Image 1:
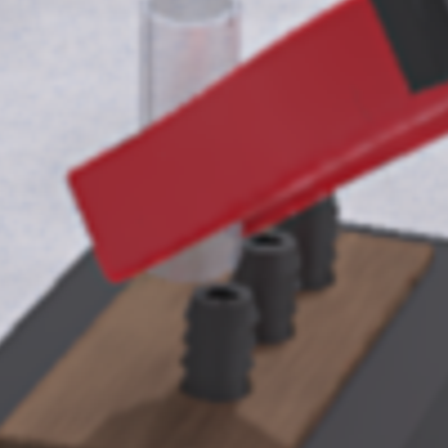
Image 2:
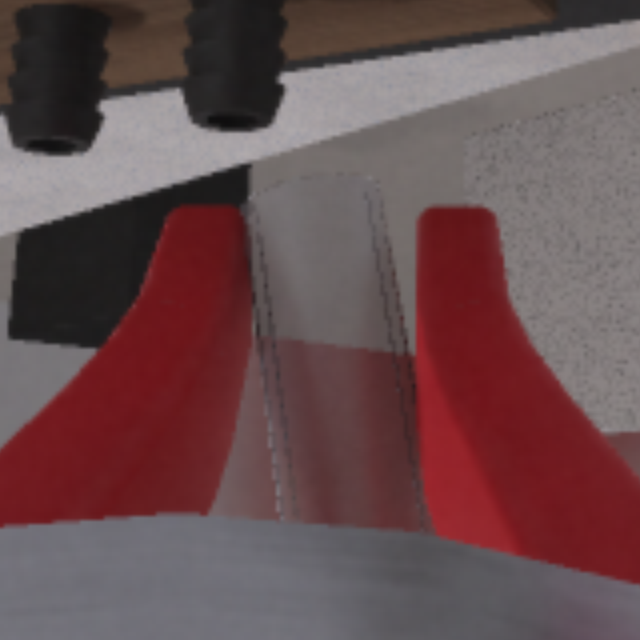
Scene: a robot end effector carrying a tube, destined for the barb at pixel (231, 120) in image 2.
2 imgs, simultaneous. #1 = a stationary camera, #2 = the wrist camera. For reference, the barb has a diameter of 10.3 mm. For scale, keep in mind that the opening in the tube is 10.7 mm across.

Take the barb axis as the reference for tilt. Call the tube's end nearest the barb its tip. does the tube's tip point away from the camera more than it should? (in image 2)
yes
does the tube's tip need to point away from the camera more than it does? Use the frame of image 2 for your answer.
no
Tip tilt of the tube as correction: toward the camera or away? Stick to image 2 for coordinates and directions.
As correction, the tip should be tilted 6.2° toward the camera.
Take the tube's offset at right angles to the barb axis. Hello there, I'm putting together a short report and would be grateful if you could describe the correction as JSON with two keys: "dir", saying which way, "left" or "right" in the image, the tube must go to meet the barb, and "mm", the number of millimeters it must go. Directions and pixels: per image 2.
{"dir": "left", "mm": 8}
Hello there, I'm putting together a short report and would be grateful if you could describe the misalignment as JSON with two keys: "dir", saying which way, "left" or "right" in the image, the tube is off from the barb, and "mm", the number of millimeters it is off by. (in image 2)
{"dir": "right", "mm": 8}
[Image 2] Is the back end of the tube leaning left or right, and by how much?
Right, 9.5°
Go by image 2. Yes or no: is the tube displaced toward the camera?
Yes
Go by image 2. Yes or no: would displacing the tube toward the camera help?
No
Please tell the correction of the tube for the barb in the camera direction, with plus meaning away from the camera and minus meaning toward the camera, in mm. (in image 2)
+1 mm
